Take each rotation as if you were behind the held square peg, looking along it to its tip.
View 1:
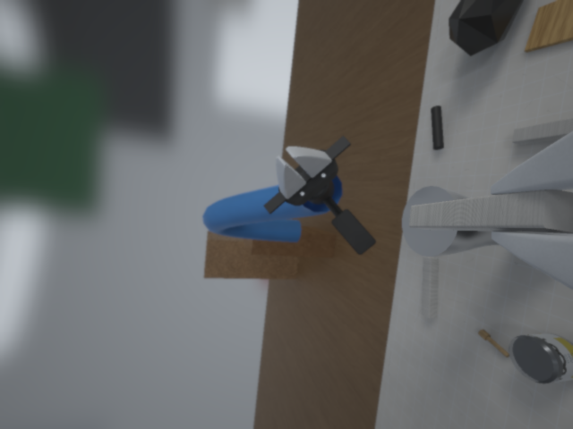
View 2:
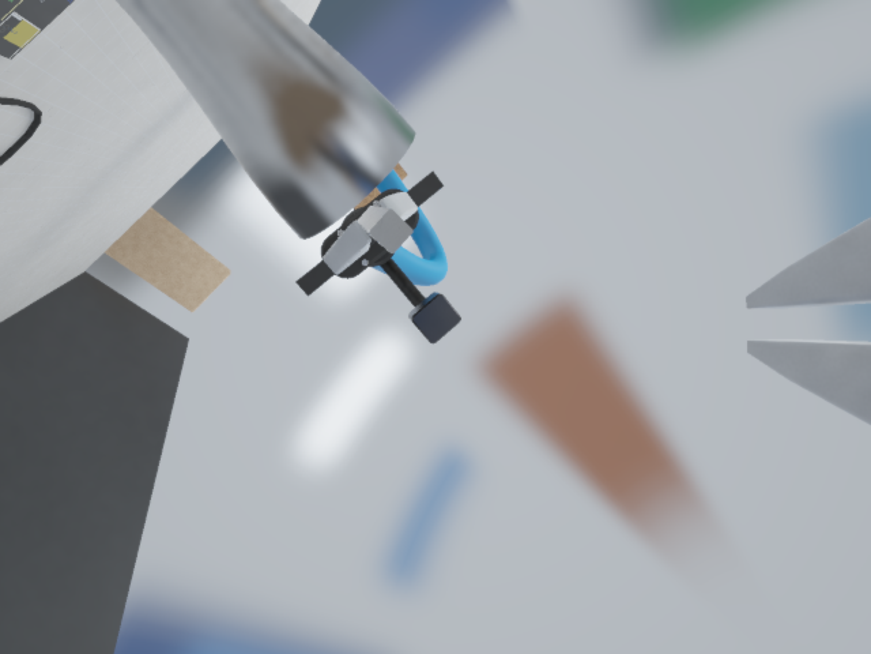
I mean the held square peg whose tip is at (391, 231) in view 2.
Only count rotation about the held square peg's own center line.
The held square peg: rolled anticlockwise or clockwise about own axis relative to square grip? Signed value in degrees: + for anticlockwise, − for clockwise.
-9
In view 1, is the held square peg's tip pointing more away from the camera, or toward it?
away
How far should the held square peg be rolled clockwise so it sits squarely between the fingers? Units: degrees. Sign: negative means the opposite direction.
-9
